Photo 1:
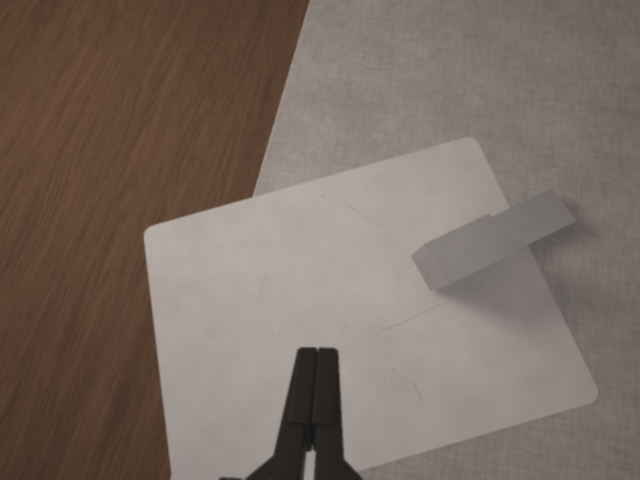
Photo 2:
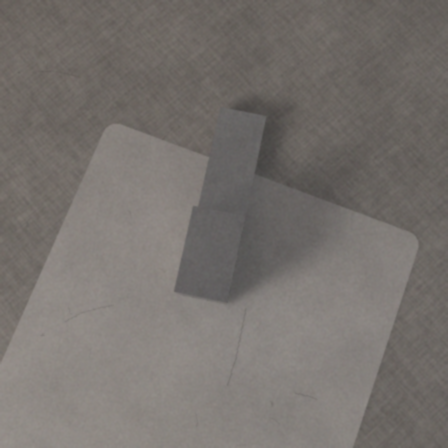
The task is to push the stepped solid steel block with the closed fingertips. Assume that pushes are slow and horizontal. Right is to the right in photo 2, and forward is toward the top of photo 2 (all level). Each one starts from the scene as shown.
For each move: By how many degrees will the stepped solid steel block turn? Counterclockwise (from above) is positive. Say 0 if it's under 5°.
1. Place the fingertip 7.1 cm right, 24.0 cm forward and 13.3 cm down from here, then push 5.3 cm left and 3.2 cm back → 23
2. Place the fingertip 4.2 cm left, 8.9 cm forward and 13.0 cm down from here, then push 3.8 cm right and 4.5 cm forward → 7
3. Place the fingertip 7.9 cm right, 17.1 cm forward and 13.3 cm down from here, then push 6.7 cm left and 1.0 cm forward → 30
